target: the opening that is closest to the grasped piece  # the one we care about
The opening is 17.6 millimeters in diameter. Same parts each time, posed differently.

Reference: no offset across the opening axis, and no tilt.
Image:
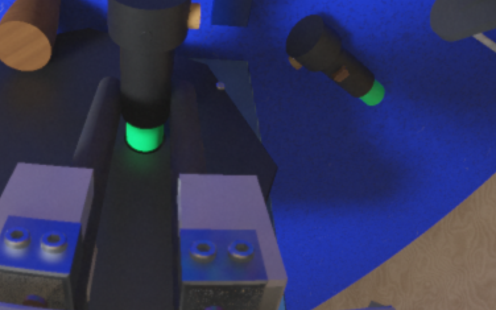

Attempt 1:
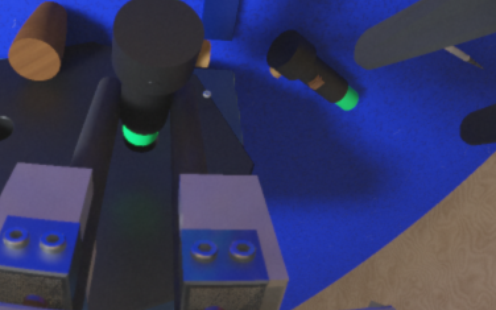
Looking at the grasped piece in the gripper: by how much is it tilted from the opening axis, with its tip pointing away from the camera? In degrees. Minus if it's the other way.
17

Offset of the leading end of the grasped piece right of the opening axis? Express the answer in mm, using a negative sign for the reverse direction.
-0.3

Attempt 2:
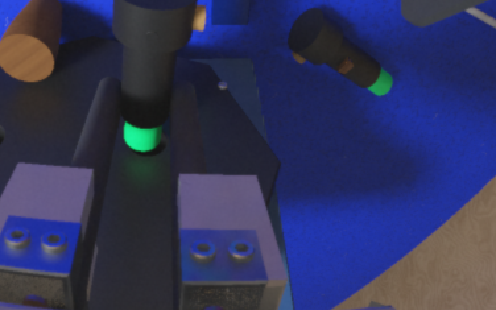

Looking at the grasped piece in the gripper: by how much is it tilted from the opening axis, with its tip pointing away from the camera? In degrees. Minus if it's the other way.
1

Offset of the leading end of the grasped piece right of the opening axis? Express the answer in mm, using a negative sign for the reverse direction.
-2.5

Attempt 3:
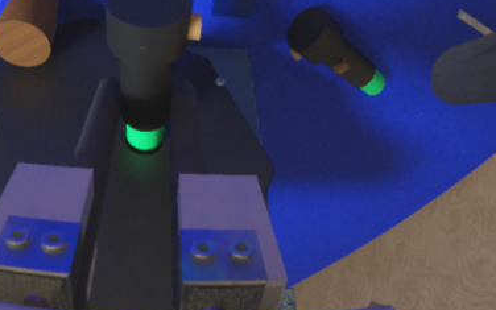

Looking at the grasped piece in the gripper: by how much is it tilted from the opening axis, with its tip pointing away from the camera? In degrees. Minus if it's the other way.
0

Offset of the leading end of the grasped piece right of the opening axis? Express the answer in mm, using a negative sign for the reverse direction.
0.0

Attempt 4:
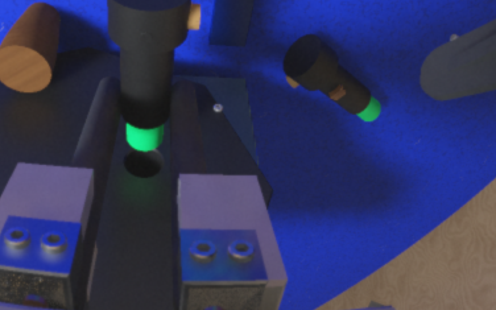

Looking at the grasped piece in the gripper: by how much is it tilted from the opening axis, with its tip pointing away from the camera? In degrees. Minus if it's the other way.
0

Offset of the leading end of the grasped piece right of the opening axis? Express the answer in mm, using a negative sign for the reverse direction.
0.3

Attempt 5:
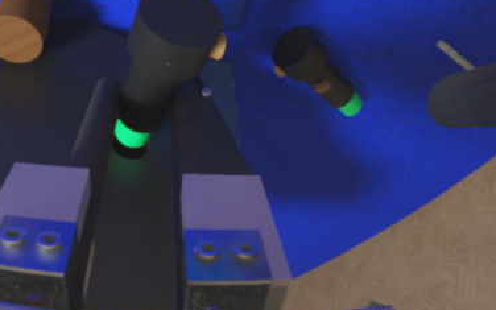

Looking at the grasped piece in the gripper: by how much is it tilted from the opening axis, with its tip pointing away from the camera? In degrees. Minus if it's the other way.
5
